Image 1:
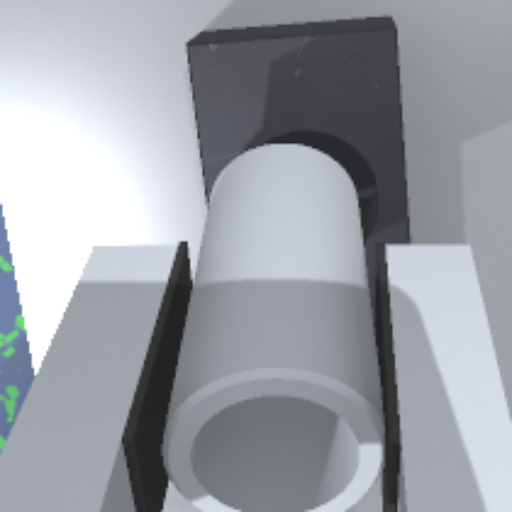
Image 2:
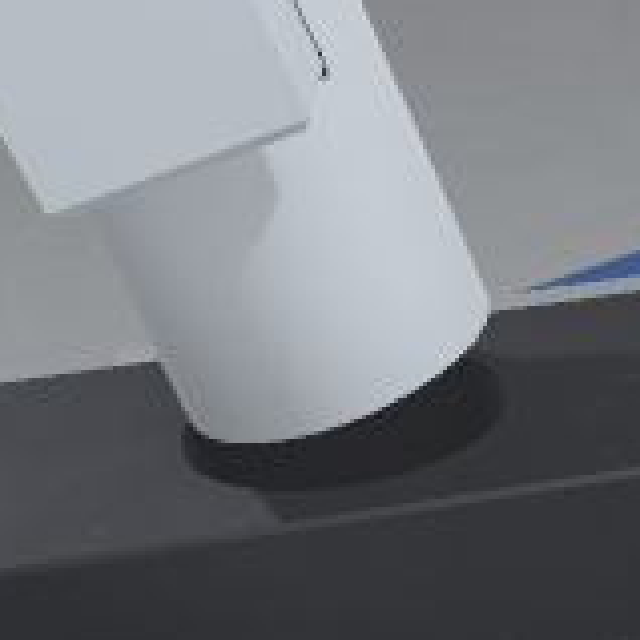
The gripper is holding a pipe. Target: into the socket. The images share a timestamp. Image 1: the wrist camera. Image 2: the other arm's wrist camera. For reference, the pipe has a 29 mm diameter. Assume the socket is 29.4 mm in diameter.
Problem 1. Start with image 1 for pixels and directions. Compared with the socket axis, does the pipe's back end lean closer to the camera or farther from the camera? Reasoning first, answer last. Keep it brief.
If it were straight, the pipe would be seen about 21° from end-on
It's seen about 32° from end-on
Its back end leans 32 - 21 = 11° farther from the camera, so its tip points closer to the camera
Answer: Farther
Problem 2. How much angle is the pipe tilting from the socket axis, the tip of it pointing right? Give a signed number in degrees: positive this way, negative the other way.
-5
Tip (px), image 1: (284,208)
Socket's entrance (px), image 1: (306,201)
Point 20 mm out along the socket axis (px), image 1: (301,239)
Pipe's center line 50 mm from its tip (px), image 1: (277,403)
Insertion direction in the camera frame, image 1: [0.00, -0.24, 0.97]
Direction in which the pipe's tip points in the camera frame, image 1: [-0.05, -0.44, 0.90]
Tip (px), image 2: (340,354)
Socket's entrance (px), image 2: (345,416)
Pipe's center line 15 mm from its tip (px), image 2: (271,210)
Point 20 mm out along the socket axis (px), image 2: (302,209)
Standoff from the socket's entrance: 4.4 mm
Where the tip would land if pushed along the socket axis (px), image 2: (348,397)
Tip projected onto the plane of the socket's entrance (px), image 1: (285,201)
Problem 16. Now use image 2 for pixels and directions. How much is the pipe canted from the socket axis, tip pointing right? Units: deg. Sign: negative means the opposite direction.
+12
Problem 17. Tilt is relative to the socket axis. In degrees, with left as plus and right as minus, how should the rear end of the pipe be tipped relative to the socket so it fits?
-12°
